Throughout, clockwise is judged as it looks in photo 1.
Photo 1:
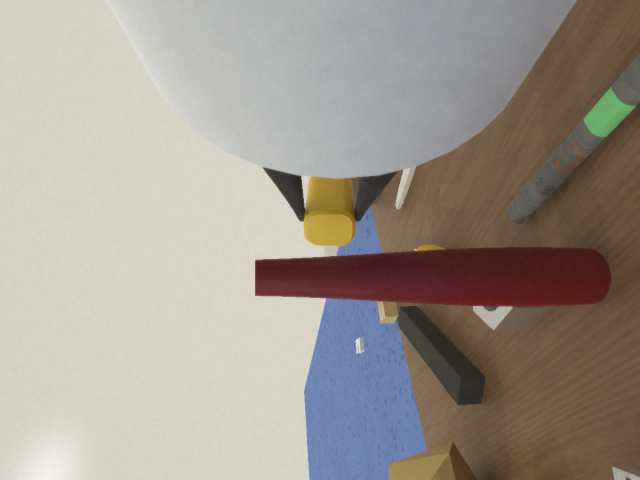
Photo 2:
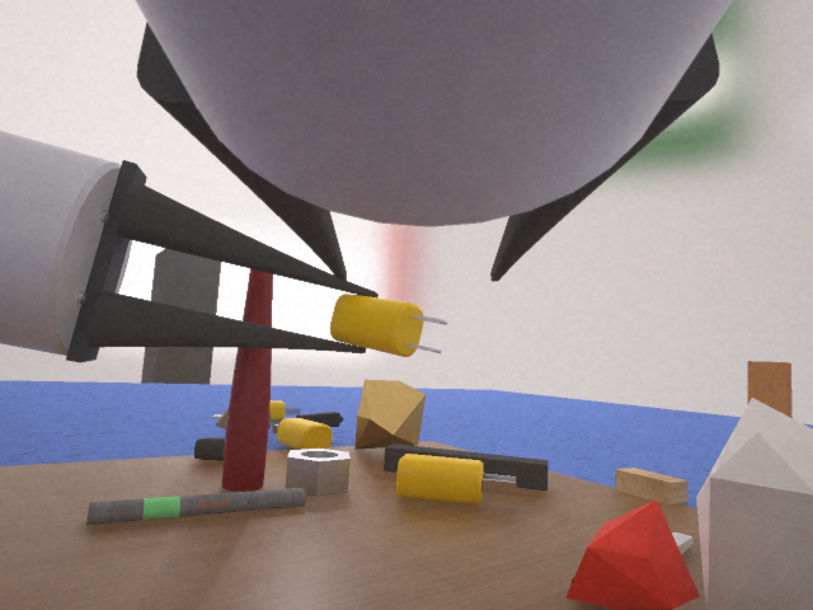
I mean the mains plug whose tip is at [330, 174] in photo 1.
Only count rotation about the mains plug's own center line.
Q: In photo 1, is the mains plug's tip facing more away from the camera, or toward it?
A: away
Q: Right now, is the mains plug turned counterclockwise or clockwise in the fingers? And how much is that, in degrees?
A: 0 degrees
